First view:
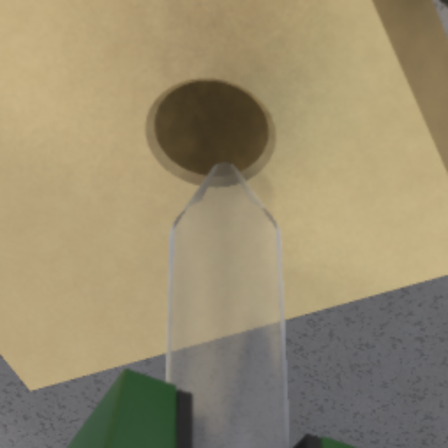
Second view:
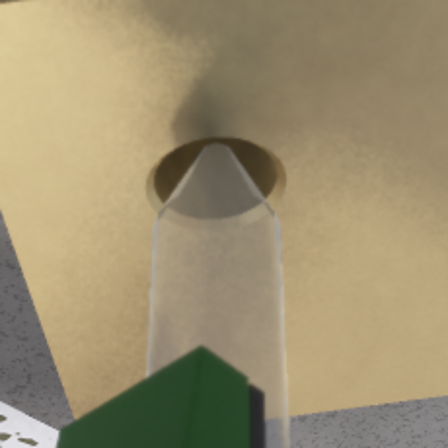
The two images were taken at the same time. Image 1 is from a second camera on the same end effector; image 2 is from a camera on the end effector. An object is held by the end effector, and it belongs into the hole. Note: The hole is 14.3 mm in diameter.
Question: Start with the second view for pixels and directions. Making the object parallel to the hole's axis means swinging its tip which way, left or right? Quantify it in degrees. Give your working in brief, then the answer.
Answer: Tip at x=216, y=154
20 mm back along its center line: x=216, y=288
If it were straight, that would be at x=233, y=298
The difference has a component of 15.3 px left
At about 9.82 px/mm, that's 15.3 / 9.82 = 1.6 mm
Its tail end leans asin(1.6 / 20) = 5° that way, so its tip points right
=> Left, 5 degrees
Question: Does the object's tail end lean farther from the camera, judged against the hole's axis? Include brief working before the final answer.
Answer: If it were straight, the object would be seen about 48° from end-on
It's seen about 43° from end-on
Its tail end leans 48 - 43 = 5° closer to the camera, so its tip points farther from the camera
=> No
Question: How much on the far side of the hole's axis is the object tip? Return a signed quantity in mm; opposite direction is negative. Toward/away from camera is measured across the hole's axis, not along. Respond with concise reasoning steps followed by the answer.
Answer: The second view: tip at x=216, y=154, hole at x=216, y=185
The first view: tip at x=224, y=172, hole at x=210, y=134
Let g be the gap along the axis, d the offset away from the second view's camera, and s the offset to the right in the second view
s ≈ 0.5 mm
In the second view it looks -3.5 mm out along the axis: 0.75 g + 0.66 d = -3.5
In the first view it looks 4.3 mm out along the axis: 0.6 g - 0.68 d + 0.42 s = 4.3
Solving: g = 0.4 mm, d = -5.7 mm
=> -5.7
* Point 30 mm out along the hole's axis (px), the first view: x=181, y=301
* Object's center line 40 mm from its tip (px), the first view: x=226, y=418
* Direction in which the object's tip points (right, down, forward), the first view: [0.00, -0.79, 0.61]
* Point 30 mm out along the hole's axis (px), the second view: x=241, y=410
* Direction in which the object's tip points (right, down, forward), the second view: [0.03, -0.63, 0.78]
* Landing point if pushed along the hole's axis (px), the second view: x=216, y=151
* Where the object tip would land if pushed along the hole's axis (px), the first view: x=224, y=171
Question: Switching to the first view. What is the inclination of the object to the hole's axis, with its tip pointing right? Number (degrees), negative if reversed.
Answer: -6
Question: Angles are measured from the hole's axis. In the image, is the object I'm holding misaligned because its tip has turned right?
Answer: No
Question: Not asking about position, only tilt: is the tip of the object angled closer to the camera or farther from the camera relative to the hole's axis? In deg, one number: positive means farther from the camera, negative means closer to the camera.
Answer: -2
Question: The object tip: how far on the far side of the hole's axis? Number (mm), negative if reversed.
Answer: +5.1
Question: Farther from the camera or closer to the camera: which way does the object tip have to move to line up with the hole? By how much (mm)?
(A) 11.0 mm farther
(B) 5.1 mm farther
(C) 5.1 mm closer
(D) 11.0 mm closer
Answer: C
